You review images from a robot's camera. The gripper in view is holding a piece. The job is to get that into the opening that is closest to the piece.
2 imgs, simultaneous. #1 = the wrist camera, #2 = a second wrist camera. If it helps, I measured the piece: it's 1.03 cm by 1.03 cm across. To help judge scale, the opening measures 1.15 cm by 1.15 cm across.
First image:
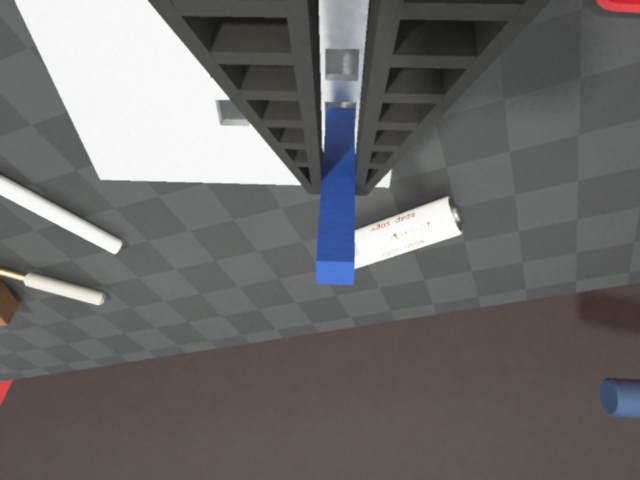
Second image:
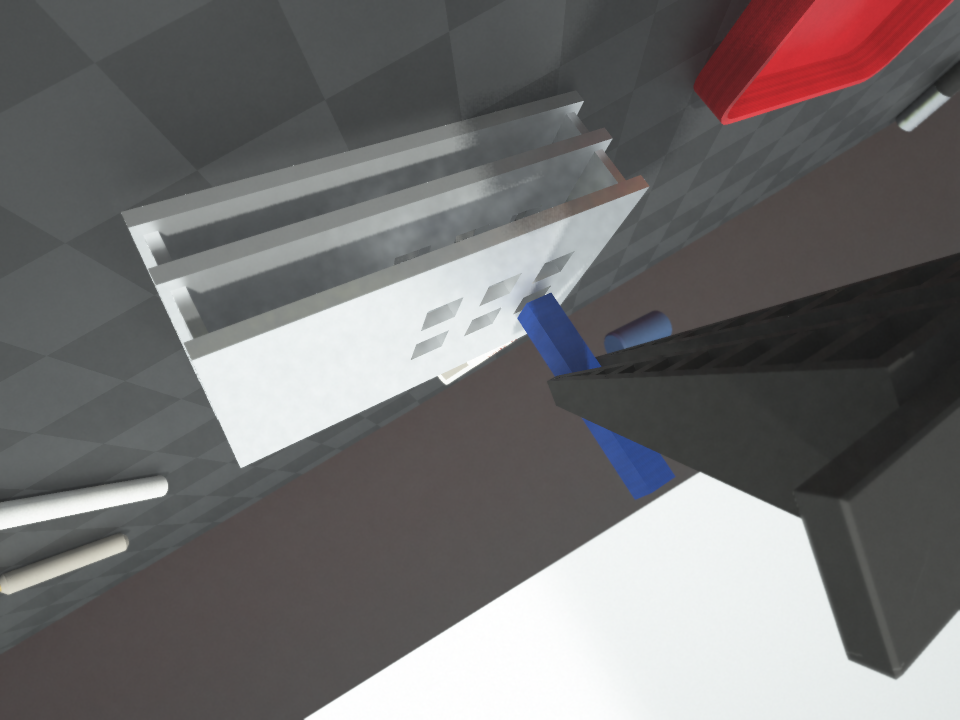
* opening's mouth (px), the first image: (340, 115)
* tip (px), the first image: (340, 119)
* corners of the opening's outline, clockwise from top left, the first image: (324, 101), (356, 102), (355, 128), (324, 128)
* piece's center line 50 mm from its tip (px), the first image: (336, 219)
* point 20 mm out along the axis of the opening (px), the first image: (339, 150)
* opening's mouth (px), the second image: (531, 300)
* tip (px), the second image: (533, 305)
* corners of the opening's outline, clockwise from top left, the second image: (523, 297), (551, 285), (539, 302), (512, 314)
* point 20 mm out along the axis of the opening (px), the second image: (564, 349)
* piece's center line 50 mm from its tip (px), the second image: (618, 433)
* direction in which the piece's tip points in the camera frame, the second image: [-0.51, -0.83, 0.23]
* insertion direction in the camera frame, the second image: [-0.51, -0.83, 0.23]
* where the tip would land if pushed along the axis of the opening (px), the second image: (531, 301)
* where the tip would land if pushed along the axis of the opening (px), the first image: (340, 116)
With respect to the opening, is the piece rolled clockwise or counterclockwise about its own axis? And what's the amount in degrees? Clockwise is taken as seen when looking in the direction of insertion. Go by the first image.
0 degrees
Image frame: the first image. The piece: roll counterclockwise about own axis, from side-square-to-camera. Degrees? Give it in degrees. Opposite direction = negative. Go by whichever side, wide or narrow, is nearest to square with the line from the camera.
0
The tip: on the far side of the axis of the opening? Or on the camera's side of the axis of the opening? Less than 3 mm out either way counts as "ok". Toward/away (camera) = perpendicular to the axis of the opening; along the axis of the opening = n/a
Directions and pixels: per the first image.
ok
